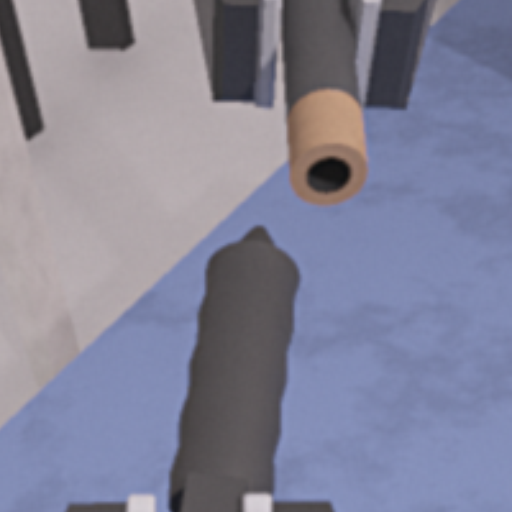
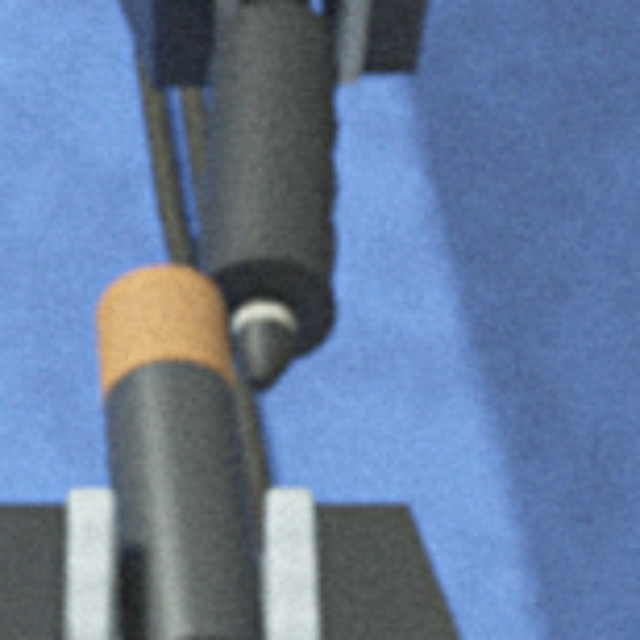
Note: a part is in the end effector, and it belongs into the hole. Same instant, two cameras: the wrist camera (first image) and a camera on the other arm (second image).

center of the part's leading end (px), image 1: (259, 231)
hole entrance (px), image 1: (328, 175)
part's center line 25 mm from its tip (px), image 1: (226, 450)
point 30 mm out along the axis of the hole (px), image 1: (353, 459)
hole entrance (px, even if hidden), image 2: (159, 314)
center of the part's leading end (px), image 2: (262, 384)
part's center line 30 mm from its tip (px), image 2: (275, 59)
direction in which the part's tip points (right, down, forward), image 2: [-0.06, 0.82, -0.57]
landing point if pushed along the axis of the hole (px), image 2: (262, 387)
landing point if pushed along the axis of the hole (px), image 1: (259, 229)
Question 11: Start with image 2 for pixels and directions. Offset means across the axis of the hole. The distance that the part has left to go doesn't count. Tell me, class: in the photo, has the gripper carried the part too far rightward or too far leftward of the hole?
It has carried it too far rightward.
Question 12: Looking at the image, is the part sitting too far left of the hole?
No
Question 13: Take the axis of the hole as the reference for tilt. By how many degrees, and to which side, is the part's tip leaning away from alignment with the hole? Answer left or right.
8 degrees, left
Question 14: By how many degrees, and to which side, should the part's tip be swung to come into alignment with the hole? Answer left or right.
8 degrees, right
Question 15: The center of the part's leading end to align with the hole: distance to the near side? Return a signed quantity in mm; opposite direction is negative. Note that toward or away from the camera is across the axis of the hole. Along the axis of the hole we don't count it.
7
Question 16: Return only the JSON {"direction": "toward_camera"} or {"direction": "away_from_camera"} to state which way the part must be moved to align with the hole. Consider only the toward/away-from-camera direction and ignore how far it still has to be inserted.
{"direction": "toward_camera"}
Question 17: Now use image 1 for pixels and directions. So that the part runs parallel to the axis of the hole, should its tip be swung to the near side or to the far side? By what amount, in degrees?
near side, 1°
